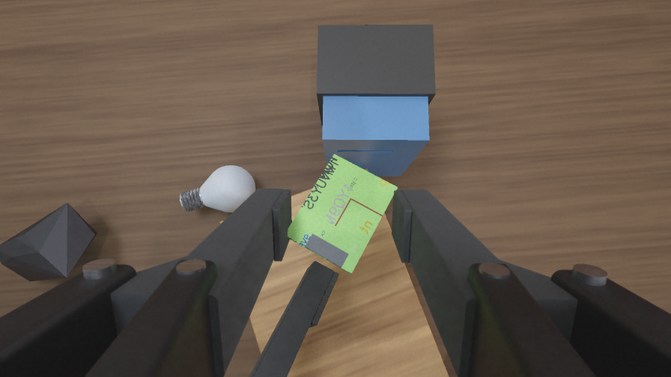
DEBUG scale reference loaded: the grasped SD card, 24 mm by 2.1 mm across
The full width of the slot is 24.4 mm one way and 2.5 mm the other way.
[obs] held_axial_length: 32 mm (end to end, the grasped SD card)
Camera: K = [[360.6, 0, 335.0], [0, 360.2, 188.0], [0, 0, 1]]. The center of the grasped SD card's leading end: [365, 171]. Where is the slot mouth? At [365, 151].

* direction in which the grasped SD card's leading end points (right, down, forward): [0.49, -0.82, 0.29]
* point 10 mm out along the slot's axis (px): [365, 173]
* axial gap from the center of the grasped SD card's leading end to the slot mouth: 16.9 mm
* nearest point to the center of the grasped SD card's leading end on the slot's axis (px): [365, 188]
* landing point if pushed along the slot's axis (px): [365, 123]
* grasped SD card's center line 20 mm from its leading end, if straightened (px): [365, 231]
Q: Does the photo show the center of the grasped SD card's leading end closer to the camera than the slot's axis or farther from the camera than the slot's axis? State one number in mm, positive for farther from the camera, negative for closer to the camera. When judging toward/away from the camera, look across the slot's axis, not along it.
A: -35.6
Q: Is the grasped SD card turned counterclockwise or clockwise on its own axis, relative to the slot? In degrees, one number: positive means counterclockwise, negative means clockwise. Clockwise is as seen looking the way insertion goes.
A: 0
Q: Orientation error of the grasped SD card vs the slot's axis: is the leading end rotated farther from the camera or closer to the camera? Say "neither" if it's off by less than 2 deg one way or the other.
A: farther
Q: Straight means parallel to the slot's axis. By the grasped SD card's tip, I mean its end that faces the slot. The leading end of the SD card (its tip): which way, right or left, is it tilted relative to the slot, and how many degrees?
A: Right, 28°
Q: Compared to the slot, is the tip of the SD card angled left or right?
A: Right.
